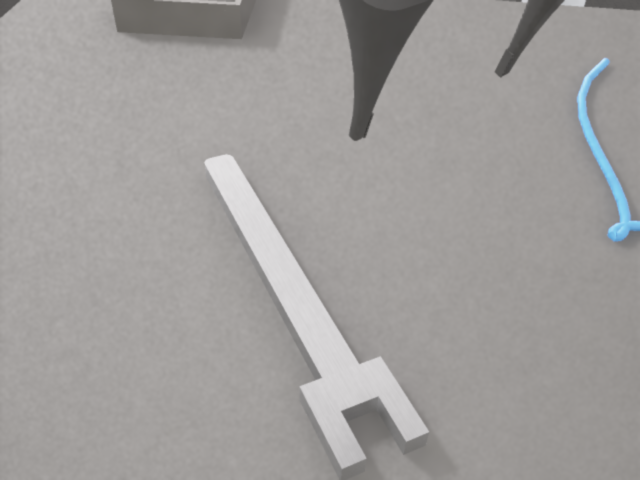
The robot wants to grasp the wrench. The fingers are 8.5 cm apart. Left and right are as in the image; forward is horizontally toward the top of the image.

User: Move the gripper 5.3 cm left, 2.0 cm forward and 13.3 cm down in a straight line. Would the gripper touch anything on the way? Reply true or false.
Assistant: false
